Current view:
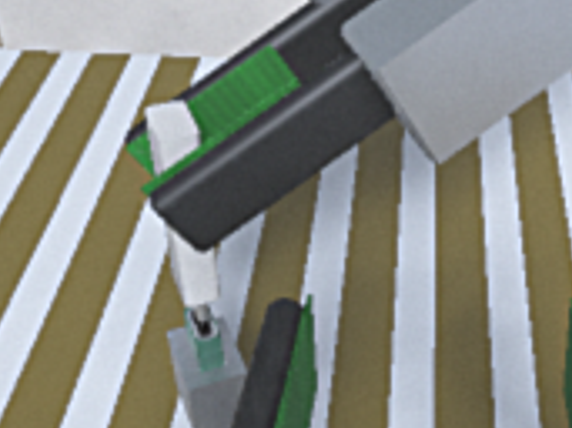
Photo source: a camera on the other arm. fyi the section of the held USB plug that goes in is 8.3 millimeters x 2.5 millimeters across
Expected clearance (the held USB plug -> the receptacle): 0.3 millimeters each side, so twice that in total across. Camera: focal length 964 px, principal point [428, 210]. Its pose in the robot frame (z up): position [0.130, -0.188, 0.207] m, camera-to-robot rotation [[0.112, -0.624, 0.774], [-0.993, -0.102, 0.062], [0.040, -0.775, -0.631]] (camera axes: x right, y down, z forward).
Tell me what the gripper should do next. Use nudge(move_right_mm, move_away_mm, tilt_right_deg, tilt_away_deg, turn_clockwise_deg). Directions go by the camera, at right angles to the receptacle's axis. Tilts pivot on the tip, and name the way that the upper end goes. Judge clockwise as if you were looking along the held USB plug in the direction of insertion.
nudge(-0.1, 0.1, 0, 0, 0)

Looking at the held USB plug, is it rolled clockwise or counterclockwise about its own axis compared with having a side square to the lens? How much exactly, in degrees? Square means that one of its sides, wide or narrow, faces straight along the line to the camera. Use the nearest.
Hard to tell from this view: probably between 0.0 degrees and 29.0 degrees counterclockwise. I'd look again from closer, or from another side.

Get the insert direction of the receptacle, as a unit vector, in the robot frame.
[0.00, 0.00, -1.00]

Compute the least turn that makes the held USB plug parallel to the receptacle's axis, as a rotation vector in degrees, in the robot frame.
[0, 0, 0]

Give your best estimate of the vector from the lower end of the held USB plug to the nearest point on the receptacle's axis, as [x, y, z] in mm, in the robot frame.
[0.0, 0.1, 0.0]
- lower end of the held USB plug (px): [200, 309]
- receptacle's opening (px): [201, 322]
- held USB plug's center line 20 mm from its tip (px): [189, 238]
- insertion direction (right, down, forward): [-0.04, 0.78, 0.63]
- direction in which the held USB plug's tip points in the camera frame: [-0.04, 0.78, 0.63]
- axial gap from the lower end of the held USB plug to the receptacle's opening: 4 mm
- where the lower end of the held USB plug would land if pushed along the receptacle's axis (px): [202, 322]
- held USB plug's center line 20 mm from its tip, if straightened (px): [189, 238]
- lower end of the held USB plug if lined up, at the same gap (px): [199, 309]
